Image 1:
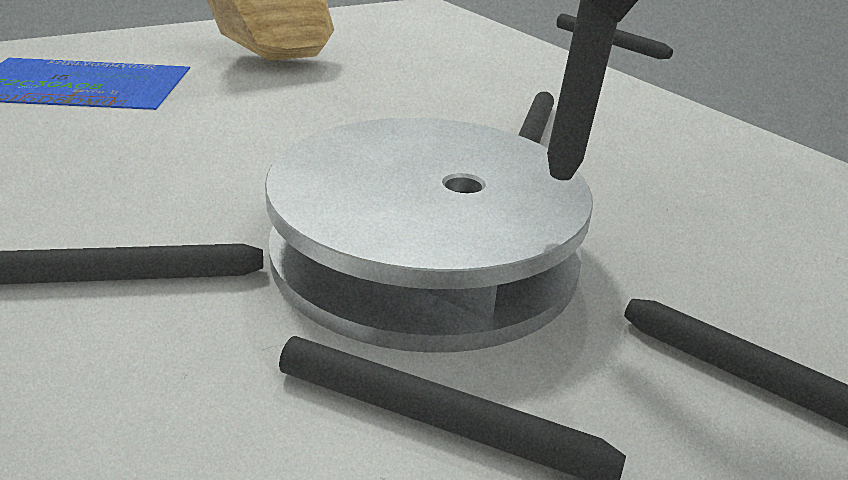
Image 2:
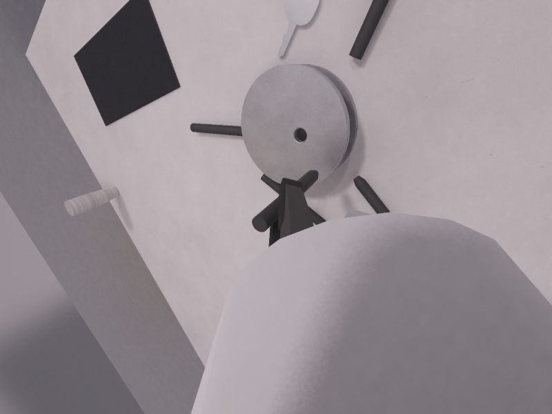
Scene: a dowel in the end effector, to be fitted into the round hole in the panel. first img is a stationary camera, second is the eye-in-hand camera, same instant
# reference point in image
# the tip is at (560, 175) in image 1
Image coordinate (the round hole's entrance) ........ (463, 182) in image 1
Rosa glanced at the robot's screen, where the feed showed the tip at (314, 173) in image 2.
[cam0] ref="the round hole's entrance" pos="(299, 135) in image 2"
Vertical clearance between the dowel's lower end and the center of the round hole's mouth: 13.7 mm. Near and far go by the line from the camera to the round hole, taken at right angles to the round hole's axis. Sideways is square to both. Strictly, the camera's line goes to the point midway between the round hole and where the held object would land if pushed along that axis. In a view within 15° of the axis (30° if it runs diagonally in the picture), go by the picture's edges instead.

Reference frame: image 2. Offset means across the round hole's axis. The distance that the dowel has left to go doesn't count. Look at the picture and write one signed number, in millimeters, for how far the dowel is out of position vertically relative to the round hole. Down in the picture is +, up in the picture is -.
+29.8 mm
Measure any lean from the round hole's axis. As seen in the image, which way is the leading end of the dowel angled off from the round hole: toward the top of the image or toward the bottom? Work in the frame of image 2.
top
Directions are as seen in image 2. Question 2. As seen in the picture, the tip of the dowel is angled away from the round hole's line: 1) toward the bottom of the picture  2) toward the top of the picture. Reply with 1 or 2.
2
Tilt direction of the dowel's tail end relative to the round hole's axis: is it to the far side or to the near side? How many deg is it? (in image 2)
near side, 1°
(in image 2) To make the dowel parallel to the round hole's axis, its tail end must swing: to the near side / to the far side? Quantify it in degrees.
far side, 1°
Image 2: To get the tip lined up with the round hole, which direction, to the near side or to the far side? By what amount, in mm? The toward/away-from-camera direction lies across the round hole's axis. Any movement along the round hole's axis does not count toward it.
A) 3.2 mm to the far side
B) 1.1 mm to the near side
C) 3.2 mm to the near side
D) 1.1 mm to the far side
A
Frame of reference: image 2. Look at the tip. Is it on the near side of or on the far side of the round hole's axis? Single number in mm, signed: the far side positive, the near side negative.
-3.2
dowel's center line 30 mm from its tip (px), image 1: (587, 58)
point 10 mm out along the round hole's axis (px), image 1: (467, 150)
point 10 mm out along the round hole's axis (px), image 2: (293, 138)
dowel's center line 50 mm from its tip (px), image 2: (283, 202)
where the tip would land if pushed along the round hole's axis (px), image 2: (322, 168)
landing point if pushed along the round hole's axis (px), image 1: (552, 222)
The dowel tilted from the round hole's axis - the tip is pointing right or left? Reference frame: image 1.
left
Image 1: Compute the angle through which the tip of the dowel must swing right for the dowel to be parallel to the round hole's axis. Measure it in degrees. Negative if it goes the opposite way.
3
